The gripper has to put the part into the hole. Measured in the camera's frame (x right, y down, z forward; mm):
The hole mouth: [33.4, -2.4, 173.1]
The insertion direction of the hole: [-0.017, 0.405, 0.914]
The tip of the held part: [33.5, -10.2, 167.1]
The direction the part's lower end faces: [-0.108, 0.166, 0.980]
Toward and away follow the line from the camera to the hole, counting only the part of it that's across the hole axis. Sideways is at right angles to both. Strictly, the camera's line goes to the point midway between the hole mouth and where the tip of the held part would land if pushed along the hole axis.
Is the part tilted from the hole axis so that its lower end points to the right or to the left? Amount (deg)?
left, 10.9°

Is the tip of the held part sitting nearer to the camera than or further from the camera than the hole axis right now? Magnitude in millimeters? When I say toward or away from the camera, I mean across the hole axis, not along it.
further, 4.3 mm

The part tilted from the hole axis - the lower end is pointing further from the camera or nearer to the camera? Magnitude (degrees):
further, 10.7°

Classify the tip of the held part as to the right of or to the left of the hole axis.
left
